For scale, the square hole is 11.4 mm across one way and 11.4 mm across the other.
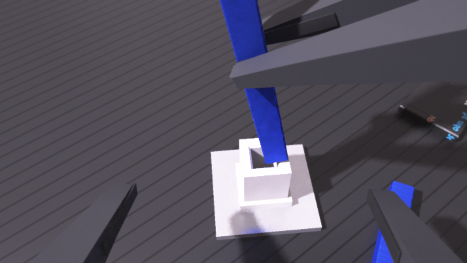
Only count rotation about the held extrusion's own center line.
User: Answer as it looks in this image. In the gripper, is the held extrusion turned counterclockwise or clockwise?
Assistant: counterclockwise
